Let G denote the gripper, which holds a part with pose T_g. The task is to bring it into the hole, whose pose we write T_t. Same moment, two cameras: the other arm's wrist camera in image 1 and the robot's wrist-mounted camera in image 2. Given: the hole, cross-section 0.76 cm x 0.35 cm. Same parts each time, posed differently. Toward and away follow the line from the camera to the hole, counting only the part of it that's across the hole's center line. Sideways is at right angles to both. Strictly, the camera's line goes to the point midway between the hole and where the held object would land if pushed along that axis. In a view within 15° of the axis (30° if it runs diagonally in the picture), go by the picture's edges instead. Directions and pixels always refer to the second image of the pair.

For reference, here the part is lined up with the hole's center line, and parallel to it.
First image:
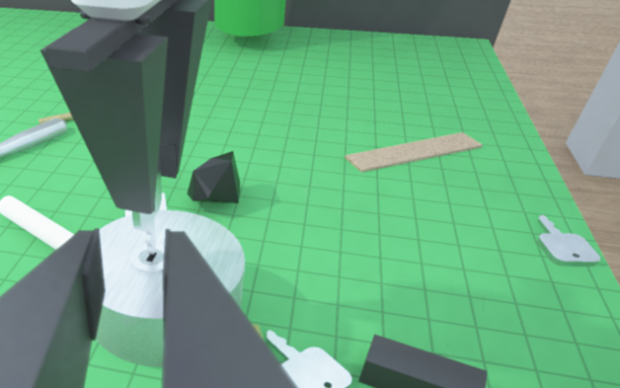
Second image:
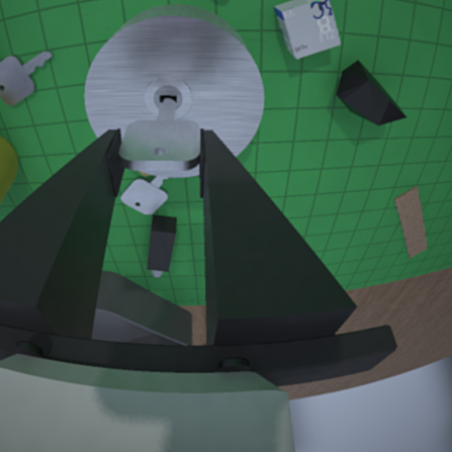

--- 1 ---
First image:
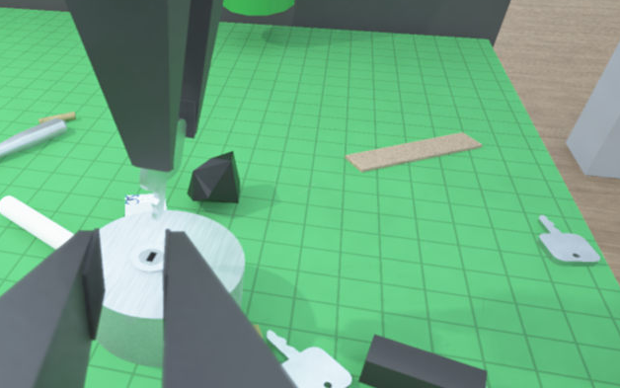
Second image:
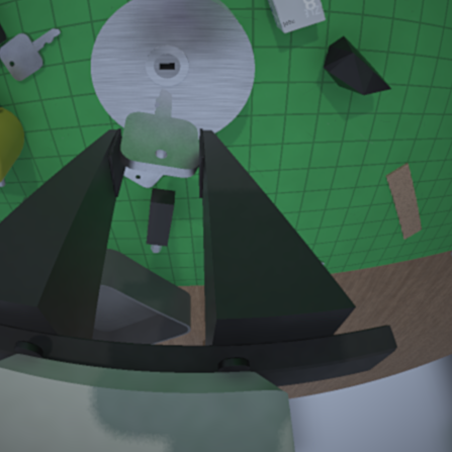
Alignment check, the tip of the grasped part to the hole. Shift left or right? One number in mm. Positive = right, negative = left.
-0.7

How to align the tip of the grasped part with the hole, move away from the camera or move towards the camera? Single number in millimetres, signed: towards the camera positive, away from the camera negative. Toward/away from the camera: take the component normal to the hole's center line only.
3.5

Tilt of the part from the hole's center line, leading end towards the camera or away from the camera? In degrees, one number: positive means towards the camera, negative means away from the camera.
6.8

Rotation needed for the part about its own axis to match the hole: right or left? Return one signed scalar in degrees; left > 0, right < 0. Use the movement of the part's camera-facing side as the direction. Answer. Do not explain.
14.2

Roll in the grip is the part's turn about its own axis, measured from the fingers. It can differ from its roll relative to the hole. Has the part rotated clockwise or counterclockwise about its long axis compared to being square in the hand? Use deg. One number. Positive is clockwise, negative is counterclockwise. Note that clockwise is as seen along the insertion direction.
14.4

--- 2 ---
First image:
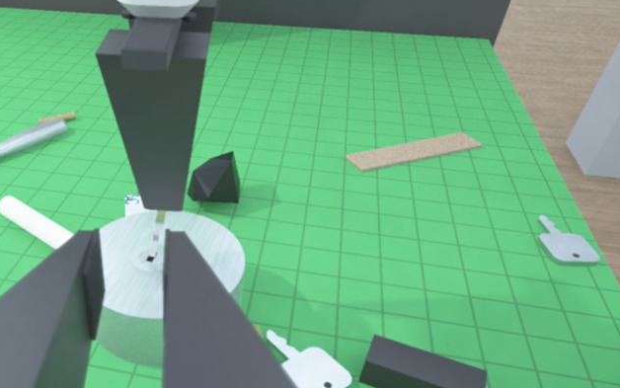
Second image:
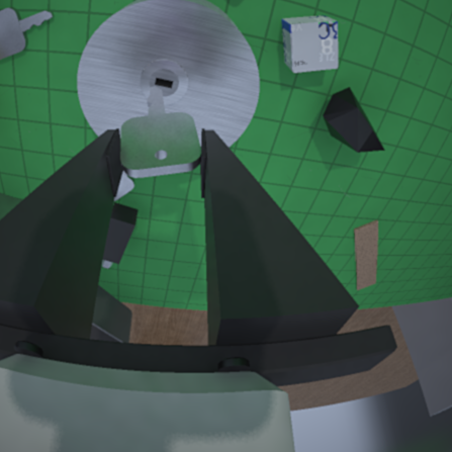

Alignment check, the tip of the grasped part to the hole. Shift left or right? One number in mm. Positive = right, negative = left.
3.7

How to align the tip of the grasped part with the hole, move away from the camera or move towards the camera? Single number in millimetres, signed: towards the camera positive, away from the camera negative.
2.2

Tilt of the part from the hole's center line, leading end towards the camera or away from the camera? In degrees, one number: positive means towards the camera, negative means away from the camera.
9.2

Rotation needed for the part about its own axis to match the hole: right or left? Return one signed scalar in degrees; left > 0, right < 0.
-16.1

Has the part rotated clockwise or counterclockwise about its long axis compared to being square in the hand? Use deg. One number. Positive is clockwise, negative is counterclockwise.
-1.7

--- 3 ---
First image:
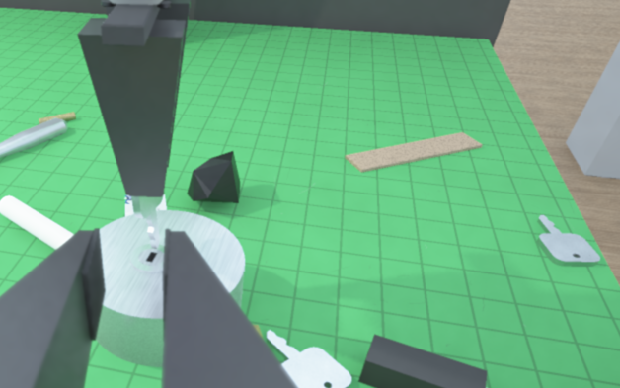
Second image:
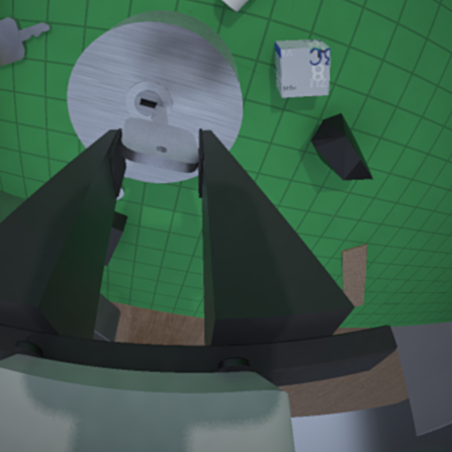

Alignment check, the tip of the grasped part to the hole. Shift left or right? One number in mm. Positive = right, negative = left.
-4.8

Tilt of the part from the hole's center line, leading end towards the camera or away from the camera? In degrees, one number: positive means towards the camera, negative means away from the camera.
-7.9

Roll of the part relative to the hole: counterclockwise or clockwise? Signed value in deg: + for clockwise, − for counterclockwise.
1.9

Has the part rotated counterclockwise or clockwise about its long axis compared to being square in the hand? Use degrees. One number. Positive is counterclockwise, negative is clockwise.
-17.3

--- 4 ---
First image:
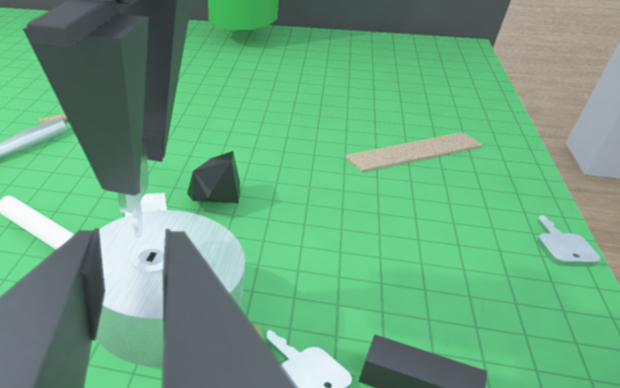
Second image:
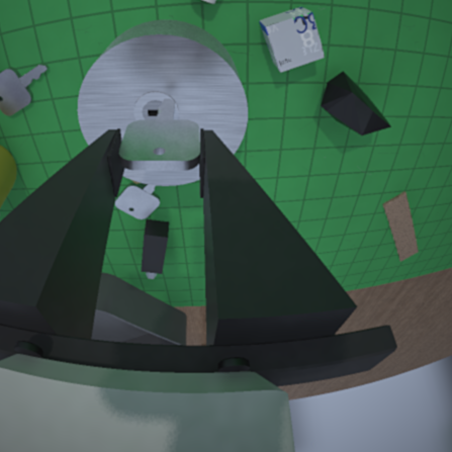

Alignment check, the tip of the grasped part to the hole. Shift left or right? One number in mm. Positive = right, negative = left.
-3.9

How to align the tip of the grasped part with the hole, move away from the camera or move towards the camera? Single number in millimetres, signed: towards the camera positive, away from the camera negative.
-9.8

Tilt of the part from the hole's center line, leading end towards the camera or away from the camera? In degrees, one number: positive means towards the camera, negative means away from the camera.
-0.1

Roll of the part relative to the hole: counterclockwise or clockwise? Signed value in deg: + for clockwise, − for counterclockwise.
0.0

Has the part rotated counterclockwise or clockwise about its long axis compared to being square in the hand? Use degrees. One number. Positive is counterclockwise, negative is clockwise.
0.0

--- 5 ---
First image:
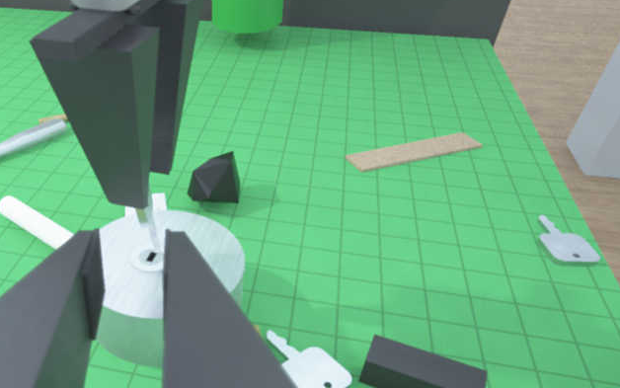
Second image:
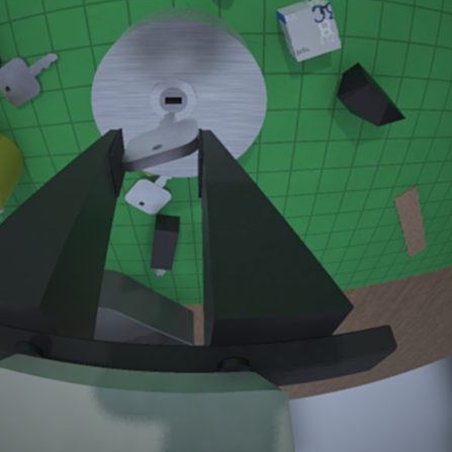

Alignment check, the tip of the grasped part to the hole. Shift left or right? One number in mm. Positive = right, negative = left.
1.2

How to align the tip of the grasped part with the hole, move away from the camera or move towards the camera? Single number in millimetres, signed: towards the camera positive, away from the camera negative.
4.9

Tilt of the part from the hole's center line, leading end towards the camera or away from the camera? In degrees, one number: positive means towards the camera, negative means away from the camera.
-11.2

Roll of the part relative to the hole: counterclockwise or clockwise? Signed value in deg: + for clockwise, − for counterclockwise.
-18.6

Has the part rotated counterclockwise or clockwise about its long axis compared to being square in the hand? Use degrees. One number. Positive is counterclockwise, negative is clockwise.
18.6
